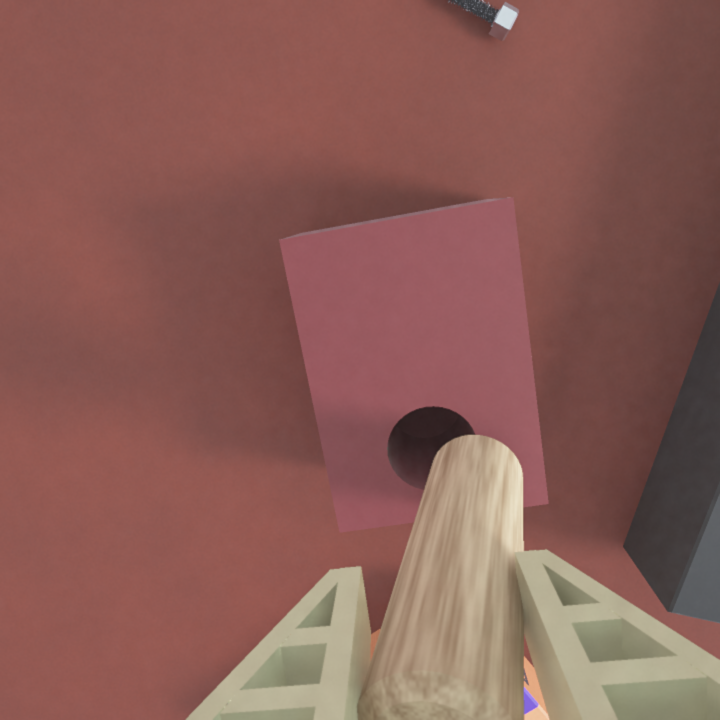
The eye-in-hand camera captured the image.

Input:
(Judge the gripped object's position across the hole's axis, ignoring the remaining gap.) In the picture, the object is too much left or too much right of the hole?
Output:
Too much right

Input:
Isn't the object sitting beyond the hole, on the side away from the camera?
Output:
Yes

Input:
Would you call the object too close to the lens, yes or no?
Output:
No

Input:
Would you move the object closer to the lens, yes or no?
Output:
Yes

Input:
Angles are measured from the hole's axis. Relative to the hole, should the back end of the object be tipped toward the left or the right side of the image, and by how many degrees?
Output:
Toward the right side, 12 degrees

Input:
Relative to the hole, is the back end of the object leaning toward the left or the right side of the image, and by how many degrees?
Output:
Toward the left side, 12 degrees
